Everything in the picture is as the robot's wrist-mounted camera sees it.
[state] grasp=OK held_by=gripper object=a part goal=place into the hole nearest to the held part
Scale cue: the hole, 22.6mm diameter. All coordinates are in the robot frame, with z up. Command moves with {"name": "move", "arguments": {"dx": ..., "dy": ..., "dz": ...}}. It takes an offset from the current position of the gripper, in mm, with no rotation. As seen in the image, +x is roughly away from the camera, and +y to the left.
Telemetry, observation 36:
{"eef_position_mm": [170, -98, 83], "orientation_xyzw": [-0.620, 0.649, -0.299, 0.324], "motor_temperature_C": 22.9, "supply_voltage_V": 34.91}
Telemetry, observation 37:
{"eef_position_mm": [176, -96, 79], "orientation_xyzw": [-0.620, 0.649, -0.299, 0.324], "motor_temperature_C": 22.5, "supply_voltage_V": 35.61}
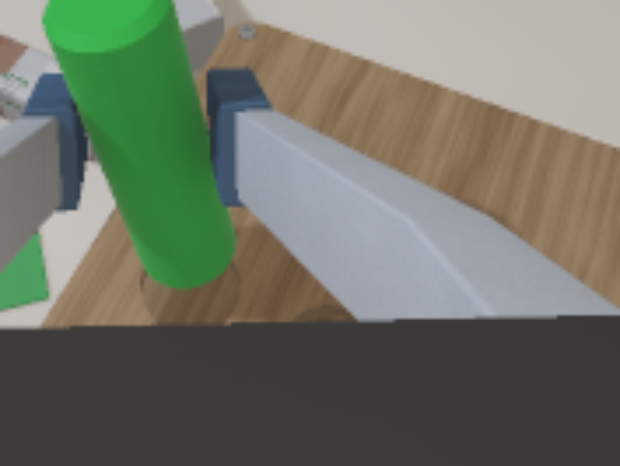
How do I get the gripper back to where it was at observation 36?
{"name": "move", "arguments": {"dx": -6, "dy": -2, "dz": 4}}

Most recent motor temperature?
22.5 C
